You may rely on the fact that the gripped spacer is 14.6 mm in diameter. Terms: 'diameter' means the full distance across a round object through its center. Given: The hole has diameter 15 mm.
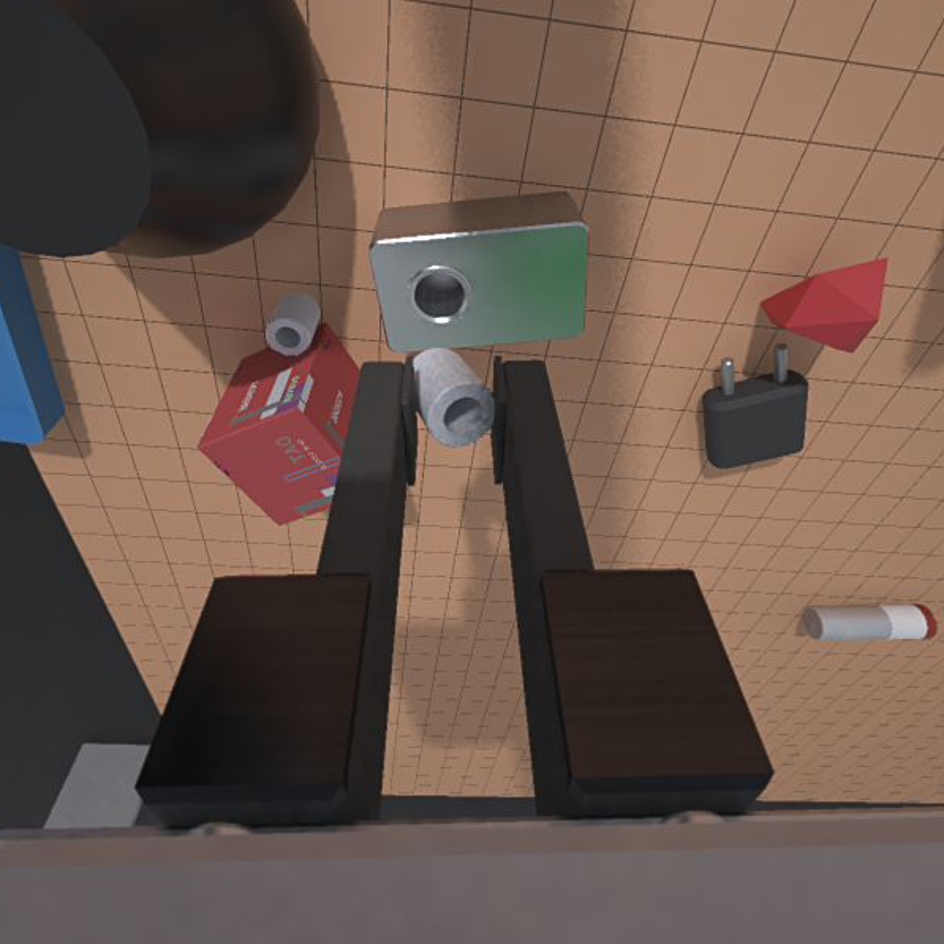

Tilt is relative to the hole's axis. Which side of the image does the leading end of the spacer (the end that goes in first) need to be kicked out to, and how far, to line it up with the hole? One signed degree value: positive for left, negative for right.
-19°
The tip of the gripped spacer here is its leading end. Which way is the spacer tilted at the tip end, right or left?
Left
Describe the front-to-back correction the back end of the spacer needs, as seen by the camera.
Leaning away from the camera
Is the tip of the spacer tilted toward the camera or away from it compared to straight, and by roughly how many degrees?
Away from the camera, 12°
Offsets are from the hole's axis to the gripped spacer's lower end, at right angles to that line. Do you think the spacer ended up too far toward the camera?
Yes
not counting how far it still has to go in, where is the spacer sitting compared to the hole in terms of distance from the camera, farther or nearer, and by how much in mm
nearer, 5 mm
